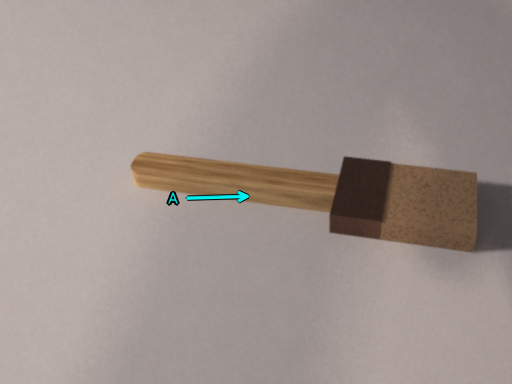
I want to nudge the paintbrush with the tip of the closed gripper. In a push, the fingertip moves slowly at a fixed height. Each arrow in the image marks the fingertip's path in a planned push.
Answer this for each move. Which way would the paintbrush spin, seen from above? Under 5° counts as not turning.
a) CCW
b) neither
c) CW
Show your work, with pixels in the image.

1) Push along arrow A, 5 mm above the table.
Center of mass: (331, 192)
Path: (187, 198) to (247, 196)
Looking along the push, its line passes 1 mm left of the center of mass.
That leaves almost no lever to turn it.
Answer: b
